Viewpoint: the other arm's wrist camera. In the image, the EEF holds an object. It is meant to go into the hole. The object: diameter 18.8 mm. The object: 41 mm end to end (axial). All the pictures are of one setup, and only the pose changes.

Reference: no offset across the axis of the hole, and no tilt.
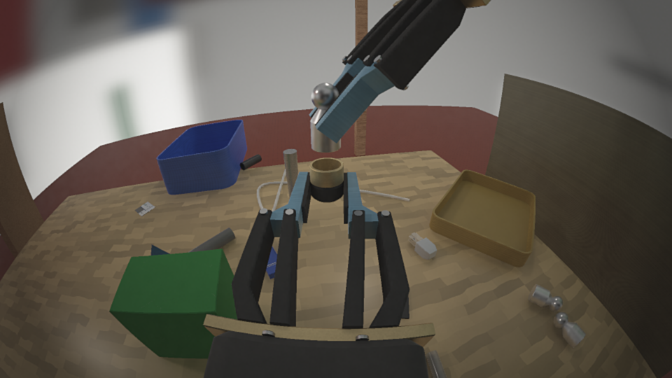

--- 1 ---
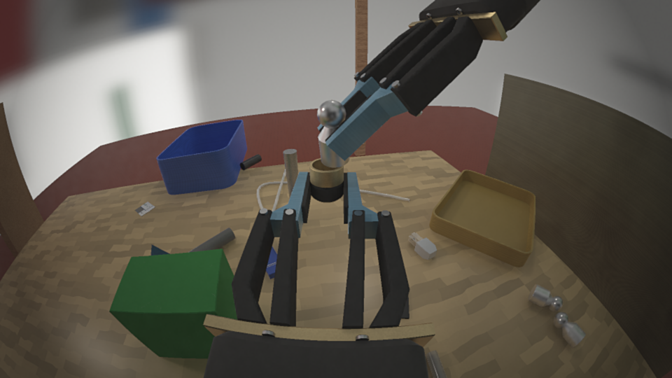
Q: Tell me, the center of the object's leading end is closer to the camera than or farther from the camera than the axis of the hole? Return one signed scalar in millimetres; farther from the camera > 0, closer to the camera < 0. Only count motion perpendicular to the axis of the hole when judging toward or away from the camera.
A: 0.8
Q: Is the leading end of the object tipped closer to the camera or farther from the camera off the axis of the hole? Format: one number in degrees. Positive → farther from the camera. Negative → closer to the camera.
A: 12
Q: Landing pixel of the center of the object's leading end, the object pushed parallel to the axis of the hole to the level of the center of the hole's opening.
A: x=335, y=163
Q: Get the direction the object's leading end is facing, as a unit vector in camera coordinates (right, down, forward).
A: [0.06, 0.75, 0.66]

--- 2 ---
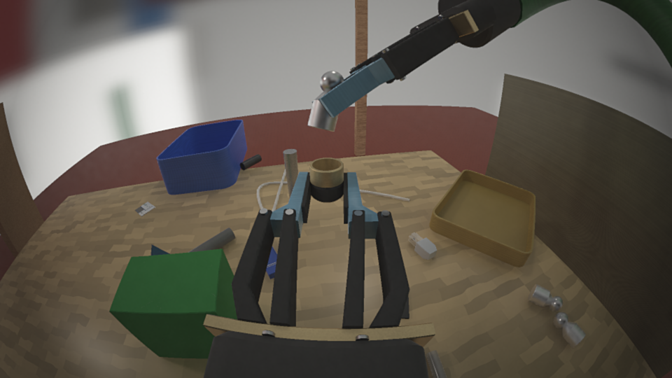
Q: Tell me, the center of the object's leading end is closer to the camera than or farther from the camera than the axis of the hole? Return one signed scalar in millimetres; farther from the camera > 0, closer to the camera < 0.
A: 14.5
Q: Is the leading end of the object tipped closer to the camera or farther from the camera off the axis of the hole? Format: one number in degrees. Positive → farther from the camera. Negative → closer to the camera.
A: -16
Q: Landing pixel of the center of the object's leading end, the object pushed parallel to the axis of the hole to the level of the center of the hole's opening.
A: x=321, y=155
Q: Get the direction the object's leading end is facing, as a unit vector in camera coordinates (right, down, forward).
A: [-0.23, 0.95, 0.20]
